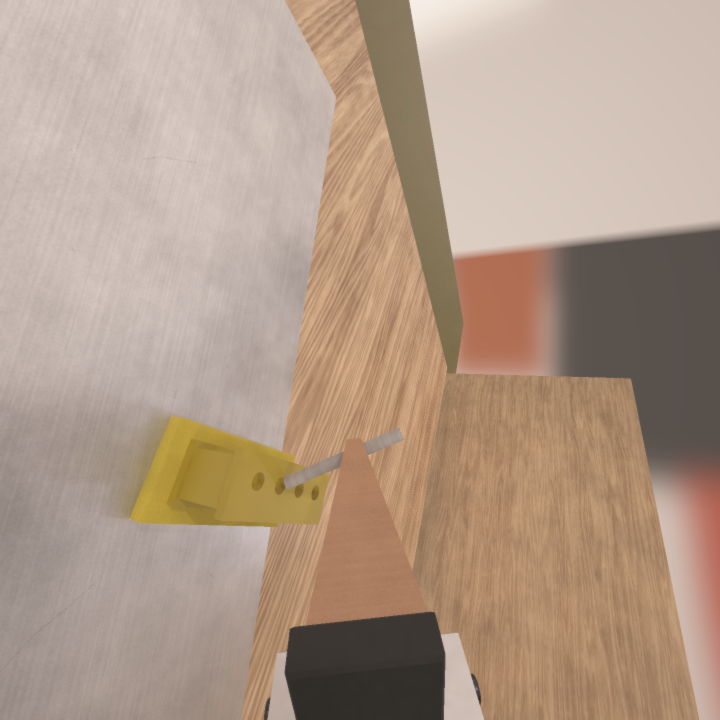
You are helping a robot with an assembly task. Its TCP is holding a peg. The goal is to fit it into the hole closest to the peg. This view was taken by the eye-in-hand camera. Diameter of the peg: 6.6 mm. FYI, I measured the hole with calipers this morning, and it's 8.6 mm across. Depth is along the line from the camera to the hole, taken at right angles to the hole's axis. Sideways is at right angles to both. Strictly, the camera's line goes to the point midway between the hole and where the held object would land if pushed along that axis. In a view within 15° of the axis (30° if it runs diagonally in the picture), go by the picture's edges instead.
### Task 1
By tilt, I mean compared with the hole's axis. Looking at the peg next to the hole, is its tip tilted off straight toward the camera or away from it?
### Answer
Its tip is tilted off toward the camera.

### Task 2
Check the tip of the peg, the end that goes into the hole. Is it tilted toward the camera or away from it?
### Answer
Toward the camera

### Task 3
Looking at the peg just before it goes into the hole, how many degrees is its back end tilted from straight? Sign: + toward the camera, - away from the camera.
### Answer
-9.0°

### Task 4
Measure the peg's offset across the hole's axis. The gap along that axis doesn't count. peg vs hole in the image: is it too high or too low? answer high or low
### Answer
high

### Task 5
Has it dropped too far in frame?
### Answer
No

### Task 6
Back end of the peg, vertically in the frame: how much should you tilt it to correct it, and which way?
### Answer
31.5°, down

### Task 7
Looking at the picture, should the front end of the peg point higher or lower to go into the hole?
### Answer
higher

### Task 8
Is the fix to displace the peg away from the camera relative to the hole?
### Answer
No
